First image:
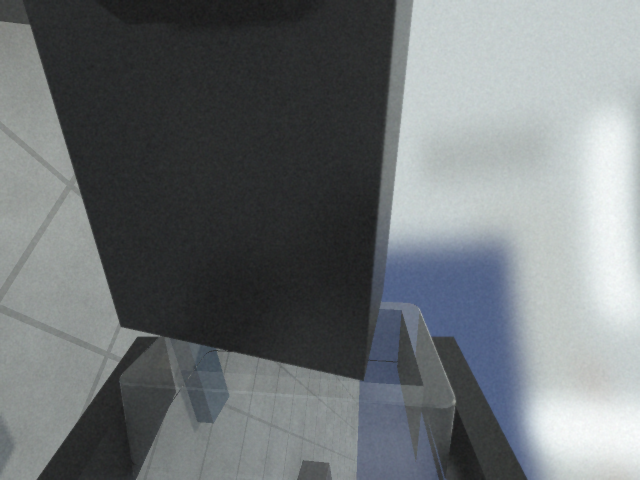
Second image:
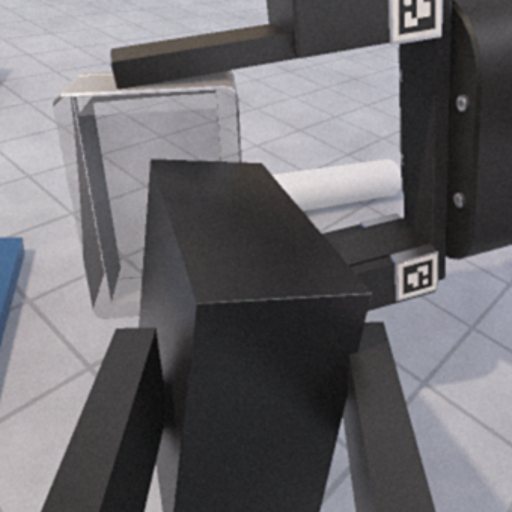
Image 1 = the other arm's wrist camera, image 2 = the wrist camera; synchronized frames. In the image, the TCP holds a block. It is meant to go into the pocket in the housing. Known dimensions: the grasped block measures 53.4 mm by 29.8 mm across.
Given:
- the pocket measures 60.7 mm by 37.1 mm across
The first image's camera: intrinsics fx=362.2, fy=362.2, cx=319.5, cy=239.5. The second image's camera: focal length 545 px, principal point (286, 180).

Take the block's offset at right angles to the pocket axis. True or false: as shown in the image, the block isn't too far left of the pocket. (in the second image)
True

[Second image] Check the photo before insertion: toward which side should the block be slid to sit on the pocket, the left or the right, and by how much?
The left, 11.6 mm

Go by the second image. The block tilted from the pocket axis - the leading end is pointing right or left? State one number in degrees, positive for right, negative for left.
-11

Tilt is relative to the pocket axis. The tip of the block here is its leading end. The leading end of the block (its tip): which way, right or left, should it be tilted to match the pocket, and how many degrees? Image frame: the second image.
Right, 11°

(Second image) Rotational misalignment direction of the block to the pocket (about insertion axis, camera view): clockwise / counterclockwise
clockwise

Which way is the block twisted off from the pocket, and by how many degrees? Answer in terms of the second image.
Clockwise, 11°

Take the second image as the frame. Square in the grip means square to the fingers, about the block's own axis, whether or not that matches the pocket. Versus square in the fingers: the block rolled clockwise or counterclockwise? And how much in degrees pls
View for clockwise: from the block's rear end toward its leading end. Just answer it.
clockwise, 10°

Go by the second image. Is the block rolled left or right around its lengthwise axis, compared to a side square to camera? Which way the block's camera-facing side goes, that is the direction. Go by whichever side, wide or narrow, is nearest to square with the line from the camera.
right

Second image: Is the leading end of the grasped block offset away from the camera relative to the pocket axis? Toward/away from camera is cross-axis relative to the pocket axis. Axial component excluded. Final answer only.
yes

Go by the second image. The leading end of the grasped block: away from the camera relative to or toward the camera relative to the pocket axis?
away

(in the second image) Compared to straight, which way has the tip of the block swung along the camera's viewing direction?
Away from the camera

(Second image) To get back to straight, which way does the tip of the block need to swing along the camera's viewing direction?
Toward the camera

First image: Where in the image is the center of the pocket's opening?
(296, 334)

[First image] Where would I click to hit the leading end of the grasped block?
(261, 308)

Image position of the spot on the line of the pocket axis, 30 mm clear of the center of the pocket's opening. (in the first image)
(296, 226)

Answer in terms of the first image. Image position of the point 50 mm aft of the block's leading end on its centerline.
(243, 75)

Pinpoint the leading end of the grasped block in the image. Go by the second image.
(198, 250)

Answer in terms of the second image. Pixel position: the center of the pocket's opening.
(160, 212)

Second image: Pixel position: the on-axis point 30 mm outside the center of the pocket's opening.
(150, 267)

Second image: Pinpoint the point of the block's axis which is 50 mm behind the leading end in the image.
(244, 370)

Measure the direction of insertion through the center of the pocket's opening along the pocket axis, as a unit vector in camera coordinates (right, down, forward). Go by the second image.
[-0.13, -0.40, 0.91]

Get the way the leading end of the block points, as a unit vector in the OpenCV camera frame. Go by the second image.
[-0.32, -0.37, 0.87]

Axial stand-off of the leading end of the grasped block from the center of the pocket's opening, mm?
12.4 mm

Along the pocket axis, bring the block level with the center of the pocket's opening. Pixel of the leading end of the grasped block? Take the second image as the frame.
(199, 229)

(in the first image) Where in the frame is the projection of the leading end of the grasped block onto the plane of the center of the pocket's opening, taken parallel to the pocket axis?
(263, 354)
